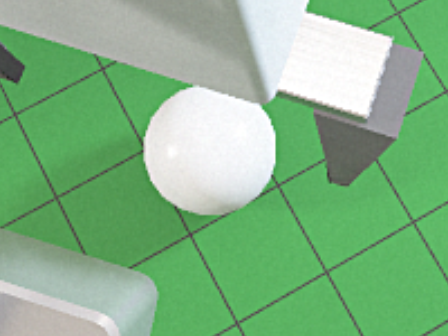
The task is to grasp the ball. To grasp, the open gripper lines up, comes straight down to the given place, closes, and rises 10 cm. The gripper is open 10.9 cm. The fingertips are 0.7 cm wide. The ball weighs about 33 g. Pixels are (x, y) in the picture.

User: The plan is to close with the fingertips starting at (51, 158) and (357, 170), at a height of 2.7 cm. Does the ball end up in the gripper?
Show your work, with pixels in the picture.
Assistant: Way in: clear.
The fingers overlap it by 2.0 cm from their tips.
Width at the pads: 4.5 cm
Once gripped, the pads press on it about 15° from head-on.
Weight: about 33 g
Center of mass: (211, 149), 0.6 cm horizontally from the middle of where it's gripped
The pads can hold that.
Answer: Yes.
